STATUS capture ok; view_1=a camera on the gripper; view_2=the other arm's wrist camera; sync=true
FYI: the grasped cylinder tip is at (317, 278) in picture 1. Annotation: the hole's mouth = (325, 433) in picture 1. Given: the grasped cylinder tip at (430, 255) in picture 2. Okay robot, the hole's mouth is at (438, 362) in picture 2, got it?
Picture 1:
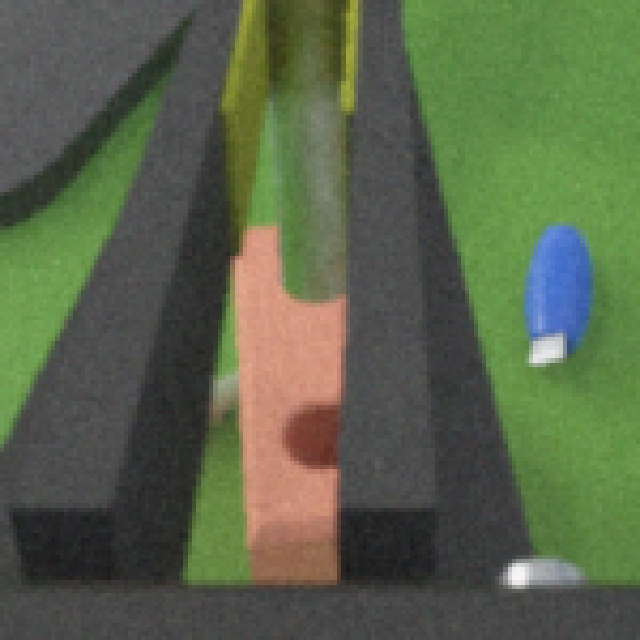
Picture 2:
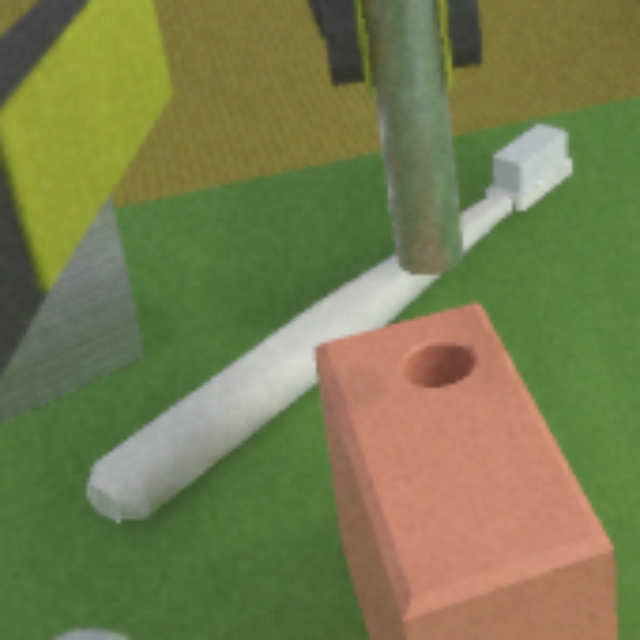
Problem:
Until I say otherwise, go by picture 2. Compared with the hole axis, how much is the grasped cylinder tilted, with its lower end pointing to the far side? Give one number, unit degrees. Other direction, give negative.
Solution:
1
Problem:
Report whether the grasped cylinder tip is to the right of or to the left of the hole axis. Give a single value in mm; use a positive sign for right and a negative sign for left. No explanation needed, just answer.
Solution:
0
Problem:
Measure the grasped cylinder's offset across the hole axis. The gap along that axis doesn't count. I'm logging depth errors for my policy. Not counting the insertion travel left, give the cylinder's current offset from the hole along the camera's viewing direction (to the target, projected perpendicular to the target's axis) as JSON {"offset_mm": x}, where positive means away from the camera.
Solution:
{"offset_mm": -5}
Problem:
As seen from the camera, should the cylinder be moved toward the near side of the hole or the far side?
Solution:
far
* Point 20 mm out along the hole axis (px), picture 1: (318, 329)
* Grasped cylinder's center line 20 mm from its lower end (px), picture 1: (313, 155)
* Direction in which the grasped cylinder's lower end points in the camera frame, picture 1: [0.00, 0.87, 0.49]
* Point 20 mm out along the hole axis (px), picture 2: (428, 260)
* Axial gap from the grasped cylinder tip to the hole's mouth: 24 mm
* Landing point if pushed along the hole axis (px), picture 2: (443, 381)
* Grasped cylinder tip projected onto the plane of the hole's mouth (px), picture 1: (326, 404)
